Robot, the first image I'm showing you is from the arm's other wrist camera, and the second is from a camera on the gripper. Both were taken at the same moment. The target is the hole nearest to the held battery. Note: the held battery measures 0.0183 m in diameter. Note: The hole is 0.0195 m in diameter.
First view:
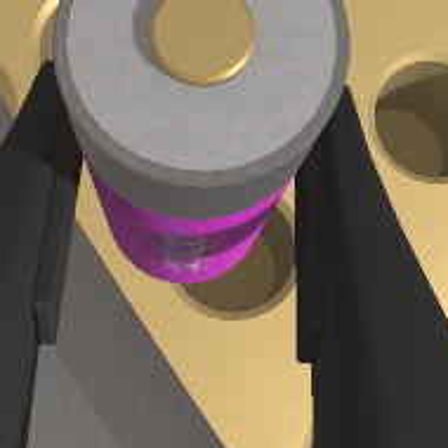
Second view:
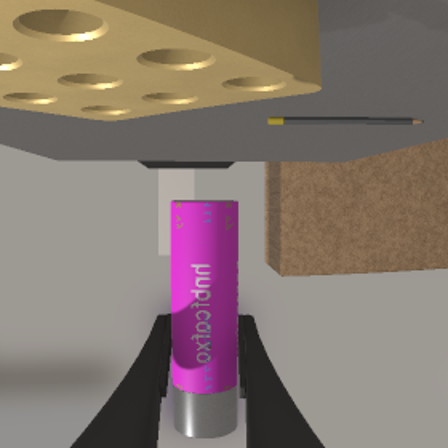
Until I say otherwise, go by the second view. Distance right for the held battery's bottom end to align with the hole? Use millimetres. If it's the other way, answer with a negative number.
-8.0
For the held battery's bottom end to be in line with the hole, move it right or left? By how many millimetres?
Left, 8.0 mm
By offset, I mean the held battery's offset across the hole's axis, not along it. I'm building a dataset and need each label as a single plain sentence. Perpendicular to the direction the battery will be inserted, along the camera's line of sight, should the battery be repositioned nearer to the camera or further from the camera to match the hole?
It should be repositioned further from the camera.
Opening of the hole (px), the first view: [232, 248]
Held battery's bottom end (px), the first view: [184, 207]
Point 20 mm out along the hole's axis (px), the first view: [241, 230]
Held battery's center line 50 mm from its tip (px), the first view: [195, 99]
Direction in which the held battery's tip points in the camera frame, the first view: [-0.10, 0.22, 0.97]
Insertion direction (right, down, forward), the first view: [-0.10, 0.22, 0.97]
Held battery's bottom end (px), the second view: [204, 200]
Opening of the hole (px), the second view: [176, 60]
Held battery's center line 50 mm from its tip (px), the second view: [205, 378]
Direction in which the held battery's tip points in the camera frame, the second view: [0.00, -1.00, 0.04]
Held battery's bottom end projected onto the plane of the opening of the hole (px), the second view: [204, 59]
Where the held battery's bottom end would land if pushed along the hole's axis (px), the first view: [180, 247]
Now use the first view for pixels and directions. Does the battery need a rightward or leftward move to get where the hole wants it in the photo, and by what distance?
Rightward, 8.1 mm
